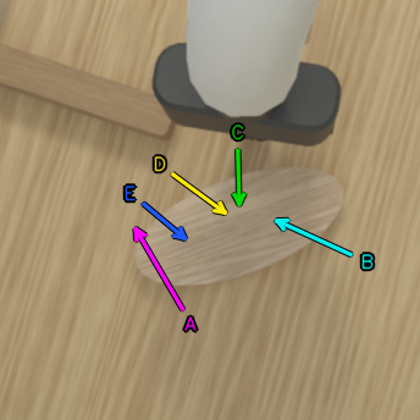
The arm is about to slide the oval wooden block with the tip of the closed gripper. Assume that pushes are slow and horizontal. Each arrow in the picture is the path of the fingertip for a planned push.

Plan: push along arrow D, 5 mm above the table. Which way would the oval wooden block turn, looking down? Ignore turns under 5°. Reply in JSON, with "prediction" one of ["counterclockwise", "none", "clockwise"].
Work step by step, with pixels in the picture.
The push goes from [172, 174] to [224, 212].
In the picture, it goes mostly right.
The center of mass is at [239, 226].
The push's line passes through the center of mass.
Pushing right, through the center of mass, slides it with almost no turn.
Answer: {"prediction": "none"}
